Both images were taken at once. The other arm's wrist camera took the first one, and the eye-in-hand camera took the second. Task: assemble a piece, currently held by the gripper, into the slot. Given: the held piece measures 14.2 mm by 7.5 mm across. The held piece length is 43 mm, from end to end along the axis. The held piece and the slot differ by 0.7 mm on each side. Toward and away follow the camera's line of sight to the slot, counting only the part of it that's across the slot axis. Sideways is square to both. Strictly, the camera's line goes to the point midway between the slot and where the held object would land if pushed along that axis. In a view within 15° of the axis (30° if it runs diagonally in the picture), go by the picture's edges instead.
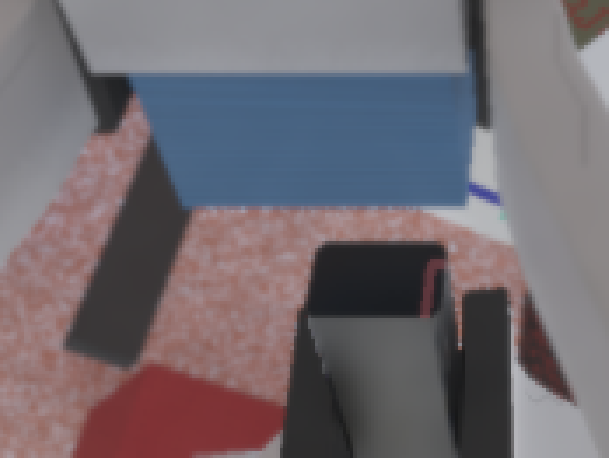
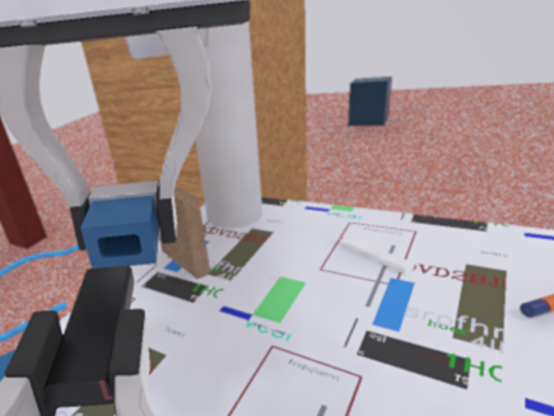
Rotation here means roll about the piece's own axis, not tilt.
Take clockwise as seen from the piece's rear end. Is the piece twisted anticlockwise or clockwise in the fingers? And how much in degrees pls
Anticlockwise, 5°
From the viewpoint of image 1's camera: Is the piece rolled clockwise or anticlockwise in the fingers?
Clockwise
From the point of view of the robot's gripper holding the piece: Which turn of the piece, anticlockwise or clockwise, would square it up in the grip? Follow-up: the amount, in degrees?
Clockwise, 5°
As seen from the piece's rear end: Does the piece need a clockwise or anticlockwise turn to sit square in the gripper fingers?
Clockwise
